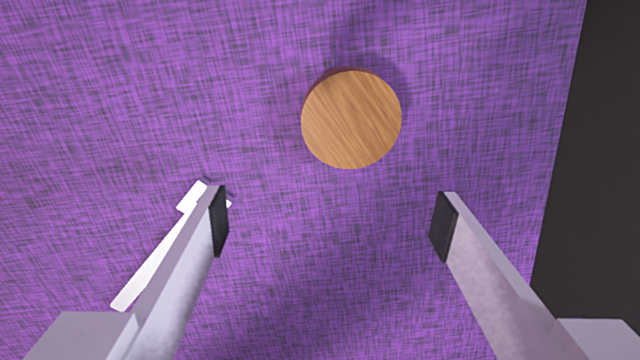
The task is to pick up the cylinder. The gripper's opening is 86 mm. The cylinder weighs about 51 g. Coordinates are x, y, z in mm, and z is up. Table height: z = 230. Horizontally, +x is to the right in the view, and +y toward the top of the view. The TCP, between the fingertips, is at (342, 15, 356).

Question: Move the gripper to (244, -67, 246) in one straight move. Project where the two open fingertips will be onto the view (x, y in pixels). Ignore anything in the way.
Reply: (150, 224) and (256, 227)

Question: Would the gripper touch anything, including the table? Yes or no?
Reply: No
